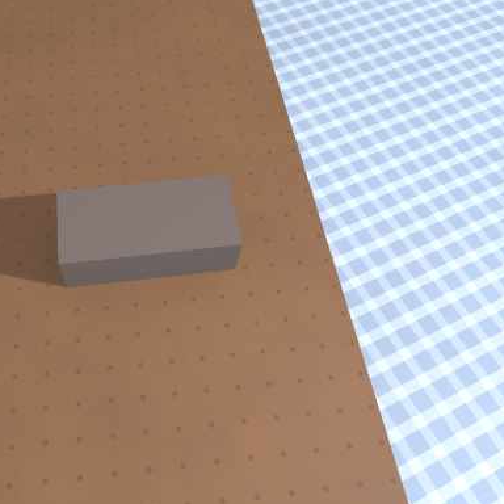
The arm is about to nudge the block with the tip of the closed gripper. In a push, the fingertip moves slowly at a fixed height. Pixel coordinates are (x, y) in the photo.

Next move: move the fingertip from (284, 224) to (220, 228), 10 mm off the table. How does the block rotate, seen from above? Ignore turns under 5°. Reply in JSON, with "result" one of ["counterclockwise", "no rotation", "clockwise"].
{"result": "no rotation"}
